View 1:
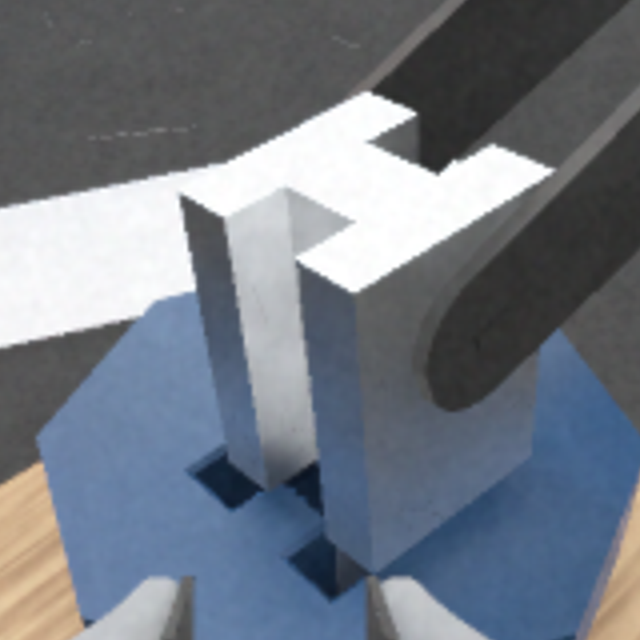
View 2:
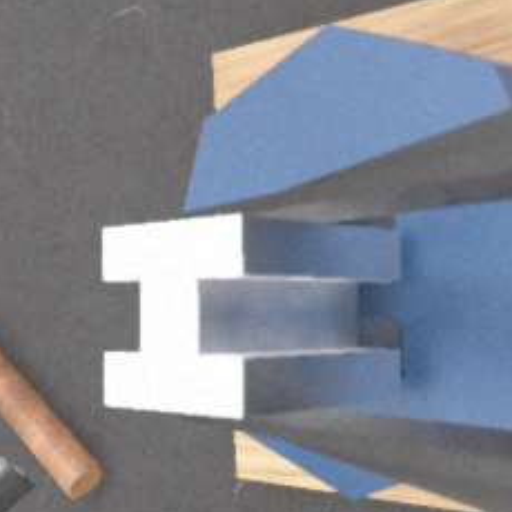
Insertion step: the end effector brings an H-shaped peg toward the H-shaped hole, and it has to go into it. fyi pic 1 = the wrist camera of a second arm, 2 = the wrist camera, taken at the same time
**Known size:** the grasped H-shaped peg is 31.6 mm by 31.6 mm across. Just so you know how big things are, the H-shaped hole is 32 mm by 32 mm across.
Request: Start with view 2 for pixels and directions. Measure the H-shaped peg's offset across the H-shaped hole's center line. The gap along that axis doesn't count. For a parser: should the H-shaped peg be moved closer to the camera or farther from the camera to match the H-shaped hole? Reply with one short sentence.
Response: It should be moved farther from the camera.
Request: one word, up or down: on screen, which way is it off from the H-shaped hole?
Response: down
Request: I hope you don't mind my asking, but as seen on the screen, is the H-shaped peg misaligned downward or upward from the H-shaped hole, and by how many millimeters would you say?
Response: Downward, 4.7 mm
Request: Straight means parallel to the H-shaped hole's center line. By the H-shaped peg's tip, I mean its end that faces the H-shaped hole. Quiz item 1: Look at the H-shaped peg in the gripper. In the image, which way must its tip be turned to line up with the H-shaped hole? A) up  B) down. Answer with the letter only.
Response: A
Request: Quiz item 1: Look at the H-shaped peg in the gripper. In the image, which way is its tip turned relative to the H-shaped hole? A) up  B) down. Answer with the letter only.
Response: B
